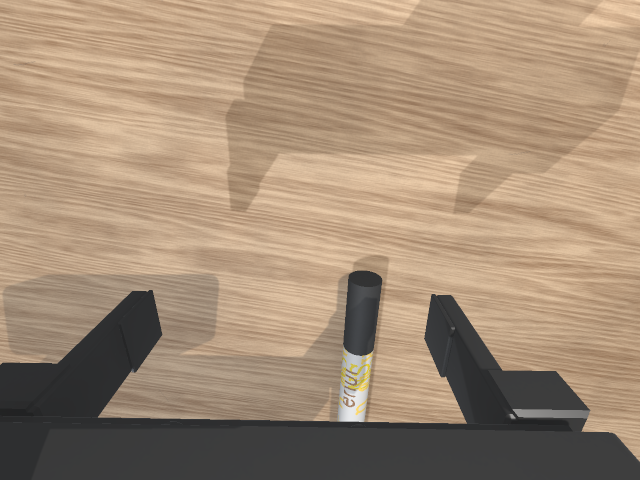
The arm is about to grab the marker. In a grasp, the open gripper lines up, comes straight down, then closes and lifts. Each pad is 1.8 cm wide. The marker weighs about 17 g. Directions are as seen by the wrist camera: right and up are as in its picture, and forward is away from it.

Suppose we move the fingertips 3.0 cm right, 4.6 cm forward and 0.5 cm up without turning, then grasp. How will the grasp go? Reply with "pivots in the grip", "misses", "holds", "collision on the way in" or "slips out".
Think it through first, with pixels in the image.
Open fingertips: (266, 281) and (457, 283)
Their height above the table: 0.8 cm
Way in: clear.
The fingers overlap it by 0.9 cm from their tips.
Width at the pads: 1.6 cm
Once gripped, the pads press on it head-on.
Weight: about 17 g
Center of mass: (354, 386), 6.5 cm horizontally from the middle of where it's gripped
The pads can hold that.
Answer: holds

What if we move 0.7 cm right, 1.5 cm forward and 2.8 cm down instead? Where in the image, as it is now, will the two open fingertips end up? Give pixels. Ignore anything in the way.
(194, 376) and (431, 380)
